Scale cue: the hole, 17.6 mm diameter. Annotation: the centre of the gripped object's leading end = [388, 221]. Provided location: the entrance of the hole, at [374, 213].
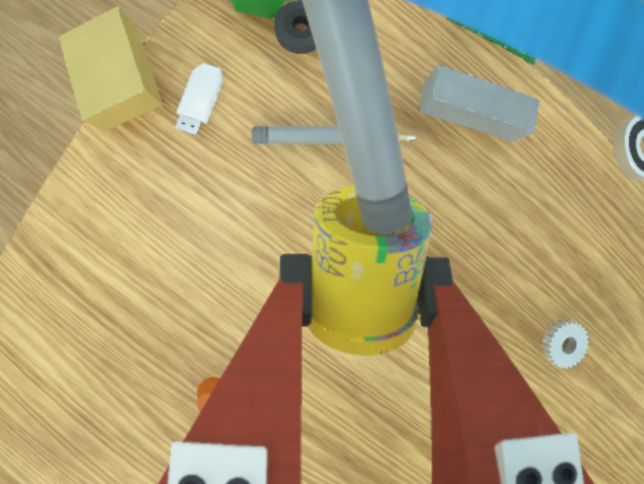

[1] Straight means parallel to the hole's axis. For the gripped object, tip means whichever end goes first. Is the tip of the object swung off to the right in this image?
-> Yes.
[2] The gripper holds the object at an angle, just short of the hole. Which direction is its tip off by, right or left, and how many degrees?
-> Right, 16 degrees
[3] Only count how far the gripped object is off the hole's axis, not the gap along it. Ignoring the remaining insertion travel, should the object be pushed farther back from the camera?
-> Yes.
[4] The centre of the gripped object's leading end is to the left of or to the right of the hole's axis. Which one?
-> Right
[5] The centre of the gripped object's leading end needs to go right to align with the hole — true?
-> No
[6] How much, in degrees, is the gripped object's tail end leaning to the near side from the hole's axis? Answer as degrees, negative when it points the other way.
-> +8
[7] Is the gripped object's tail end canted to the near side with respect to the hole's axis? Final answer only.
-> Yes
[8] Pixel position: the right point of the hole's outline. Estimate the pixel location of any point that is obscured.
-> [412, 218]
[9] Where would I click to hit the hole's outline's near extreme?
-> [370, 234]
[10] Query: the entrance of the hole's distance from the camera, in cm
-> 11.1 cm
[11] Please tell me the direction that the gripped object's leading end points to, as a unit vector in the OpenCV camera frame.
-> [0.28, 0.73, 0.63]
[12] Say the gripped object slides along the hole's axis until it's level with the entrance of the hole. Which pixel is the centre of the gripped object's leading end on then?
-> [387, 226]
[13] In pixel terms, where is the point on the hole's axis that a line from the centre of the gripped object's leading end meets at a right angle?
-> [374, 207]
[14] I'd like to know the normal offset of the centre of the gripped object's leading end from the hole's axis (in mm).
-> 6.0 mm
